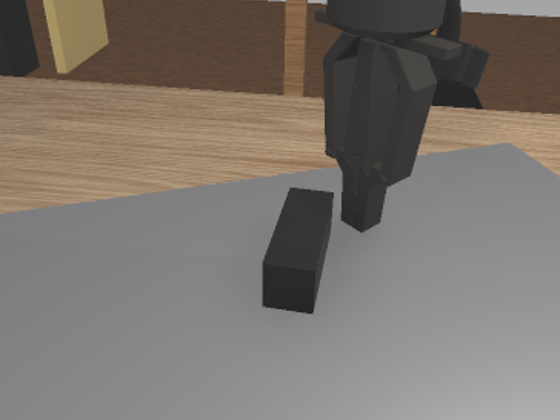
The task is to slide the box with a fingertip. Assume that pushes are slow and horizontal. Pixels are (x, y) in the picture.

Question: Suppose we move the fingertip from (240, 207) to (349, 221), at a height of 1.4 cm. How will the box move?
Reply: It slides, and turns clockwise by about 55° (seen from above).
